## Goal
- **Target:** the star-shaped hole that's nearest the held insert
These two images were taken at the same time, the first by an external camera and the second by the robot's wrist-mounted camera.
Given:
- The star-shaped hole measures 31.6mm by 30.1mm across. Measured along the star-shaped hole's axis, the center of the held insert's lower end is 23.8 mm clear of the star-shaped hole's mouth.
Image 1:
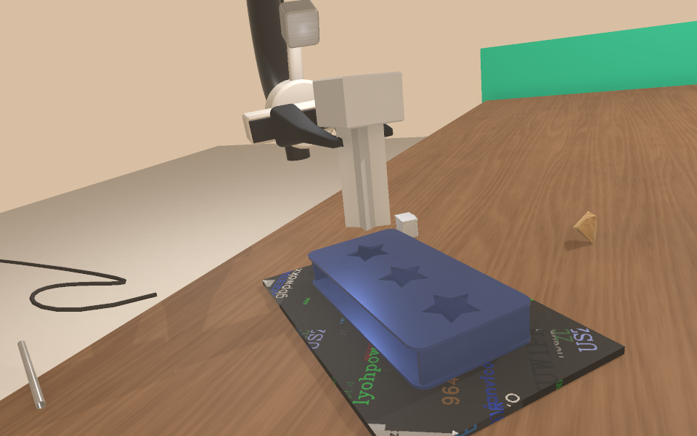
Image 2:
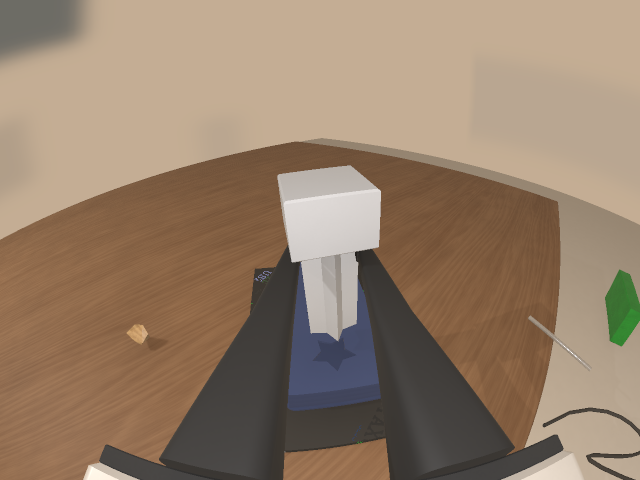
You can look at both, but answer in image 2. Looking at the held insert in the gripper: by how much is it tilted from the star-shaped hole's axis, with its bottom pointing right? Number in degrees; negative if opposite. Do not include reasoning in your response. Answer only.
2
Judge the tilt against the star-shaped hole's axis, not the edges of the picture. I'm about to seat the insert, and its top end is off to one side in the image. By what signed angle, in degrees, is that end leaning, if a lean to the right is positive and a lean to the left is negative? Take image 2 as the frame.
-2°
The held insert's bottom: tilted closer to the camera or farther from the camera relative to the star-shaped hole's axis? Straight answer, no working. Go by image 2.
Farther
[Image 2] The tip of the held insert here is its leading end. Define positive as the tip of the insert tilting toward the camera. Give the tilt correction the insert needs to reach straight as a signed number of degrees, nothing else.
2
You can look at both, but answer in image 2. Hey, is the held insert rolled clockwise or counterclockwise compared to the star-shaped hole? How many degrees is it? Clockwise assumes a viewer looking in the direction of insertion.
Counterclockwise, 4°
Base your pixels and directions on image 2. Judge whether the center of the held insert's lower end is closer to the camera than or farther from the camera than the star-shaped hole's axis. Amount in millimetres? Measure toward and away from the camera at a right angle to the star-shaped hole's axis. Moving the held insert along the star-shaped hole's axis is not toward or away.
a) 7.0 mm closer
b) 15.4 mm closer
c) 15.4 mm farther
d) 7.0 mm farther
d
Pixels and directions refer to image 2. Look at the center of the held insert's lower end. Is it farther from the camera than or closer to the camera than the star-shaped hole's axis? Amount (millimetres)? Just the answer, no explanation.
Farther, 7.0 mm
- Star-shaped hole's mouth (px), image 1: [368, 251]
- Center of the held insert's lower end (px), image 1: [368, 223]
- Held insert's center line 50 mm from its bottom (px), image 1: [362, 151]
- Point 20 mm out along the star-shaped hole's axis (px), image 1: [364, 226]
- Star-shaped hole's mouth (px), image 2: [333, 352]
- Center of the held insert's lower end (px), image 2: [332, 323]
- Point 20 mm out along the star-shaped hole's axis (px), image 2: [333, 334]
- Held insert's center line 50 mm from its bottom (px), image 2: [328, 263]
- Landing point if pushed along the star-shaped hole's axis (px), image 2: [332, 345]
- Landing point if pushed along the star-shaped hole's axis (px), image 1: [372, 254]
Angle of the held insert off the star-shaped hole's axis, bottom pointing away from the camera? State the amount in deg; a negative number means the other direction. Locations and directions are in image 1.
-2
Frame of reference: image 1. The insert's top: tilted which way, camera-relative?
Away from the camera.
